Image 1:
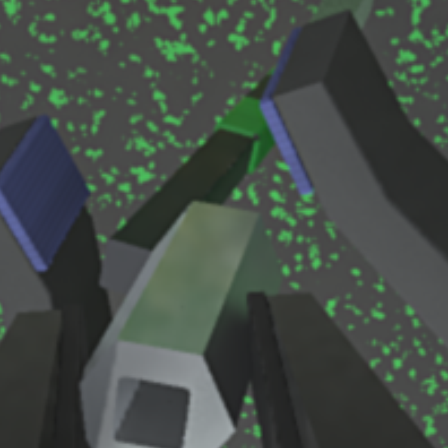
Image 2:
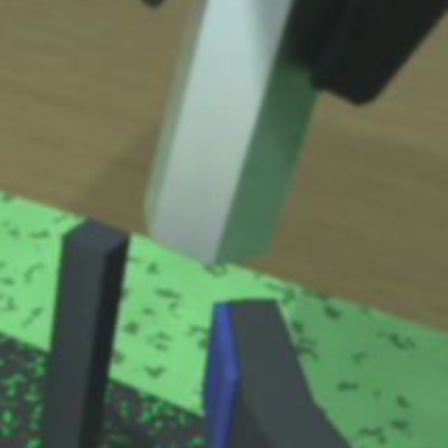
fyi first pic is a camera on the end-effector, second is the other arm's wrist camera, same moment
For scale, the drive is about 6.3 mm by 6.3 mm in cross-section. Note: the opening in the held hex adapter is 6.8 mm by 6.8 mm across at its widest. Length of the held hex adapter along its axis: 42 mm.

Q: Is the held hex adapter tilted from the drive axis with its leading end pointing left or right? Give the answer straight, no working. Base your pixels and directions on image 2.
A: Left

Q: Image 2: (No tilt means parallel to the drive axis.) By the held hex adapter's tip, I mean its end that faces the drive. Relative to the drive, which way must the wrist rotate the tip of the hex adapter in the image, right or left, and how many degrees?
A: Right, 4 degrees

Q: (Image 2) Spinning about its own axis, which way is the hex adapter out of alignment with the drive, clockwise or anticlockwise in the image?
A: It's out anticlockwise.

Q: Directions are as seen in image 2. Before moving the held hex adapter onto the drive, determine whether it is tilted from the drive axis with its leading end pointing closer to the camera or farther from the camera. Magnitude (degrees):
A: Farther, 2°

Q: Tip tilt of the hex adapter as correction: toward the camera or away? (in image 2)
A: As correction, the tip should be tilted 2° toward the camera.

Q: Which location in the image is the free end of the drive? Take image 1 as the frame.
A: x=128, y=269

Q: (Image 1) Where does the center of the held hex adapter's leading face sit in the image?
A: x=219, y=261

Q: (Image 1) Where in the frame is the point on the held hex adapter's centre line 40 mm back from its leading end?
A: x=156, y=403

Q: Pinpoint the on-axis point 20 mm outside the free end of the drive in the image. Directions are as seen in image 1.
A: x=78, y=326

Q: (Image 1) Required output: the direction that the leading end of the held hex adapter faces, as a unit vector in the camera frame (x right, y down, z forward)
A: [0.11, -0.47, 0.88]

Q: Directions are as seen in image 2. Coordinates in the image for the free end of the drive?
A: x=96, y=234

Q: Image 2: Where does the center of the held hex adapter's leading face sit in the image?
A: x=202, y=231

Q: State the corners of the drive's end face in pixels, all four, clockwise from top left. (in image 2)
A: x=60, y=235, x=88, y=217, x=132, y=234, x=105, y=253

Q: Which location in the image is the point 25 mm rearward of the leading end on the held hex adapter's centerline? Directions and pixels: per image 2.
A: x=260, y=26

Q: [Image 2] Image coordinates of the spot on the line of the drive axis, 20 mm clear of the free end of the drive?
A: x=118, y=74

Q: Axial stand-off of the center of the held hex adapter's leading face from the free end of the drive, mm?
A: 2.5 mm

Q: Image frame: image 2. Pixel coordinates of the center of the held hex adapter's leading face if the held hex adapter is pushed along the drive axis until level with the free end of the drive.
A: x=198, y=250

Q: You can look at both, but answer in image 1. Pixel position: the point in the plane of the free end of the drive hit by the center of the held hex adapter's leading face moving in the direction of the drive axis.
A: x=223, y=254

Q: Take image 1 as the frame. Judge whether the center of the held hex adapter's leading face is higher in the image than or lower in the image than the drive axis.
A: Higher

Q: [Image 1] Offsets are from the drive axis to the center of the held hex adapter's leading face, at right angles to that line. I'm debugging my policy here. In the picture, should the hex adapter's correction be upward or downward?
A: Downward
